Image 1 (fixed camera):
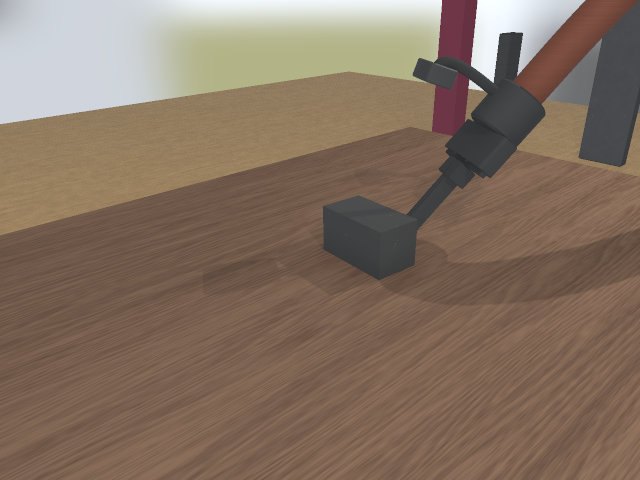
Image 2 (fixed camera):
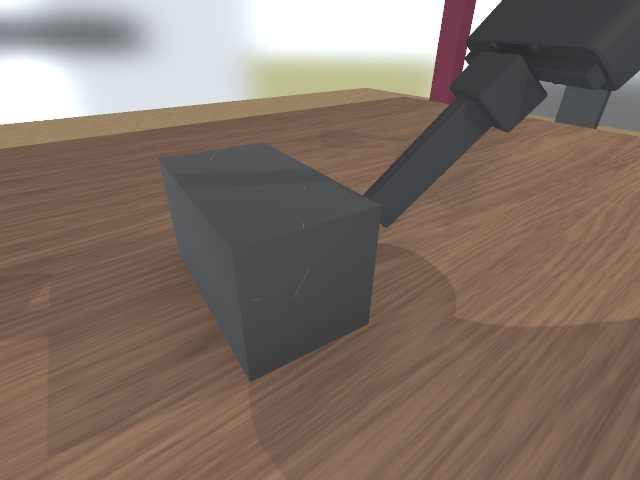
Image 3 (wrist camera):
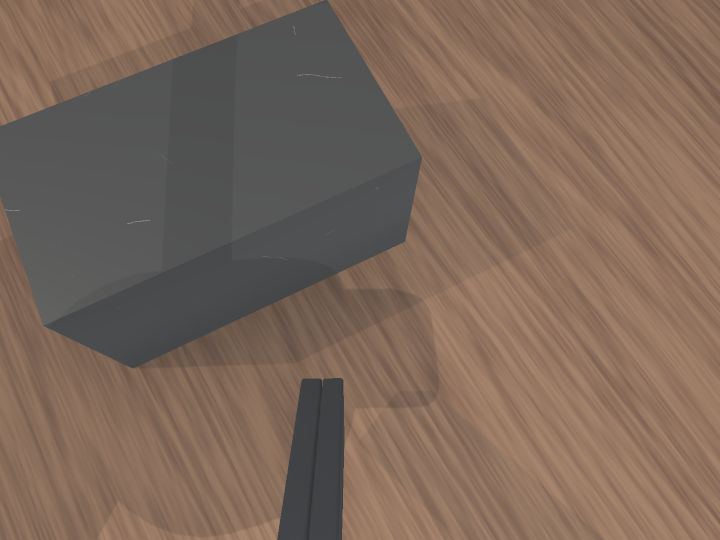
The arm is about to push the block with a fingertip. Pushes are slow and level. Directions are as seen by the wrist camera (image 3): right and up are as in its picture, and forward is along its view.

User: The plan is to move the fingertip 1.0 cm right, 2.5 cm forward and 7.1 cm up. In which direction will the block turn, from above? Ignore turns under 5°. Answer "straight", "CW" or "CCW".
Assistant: CCW

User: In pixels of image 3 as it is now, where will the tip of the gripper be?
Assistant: [357, 183]
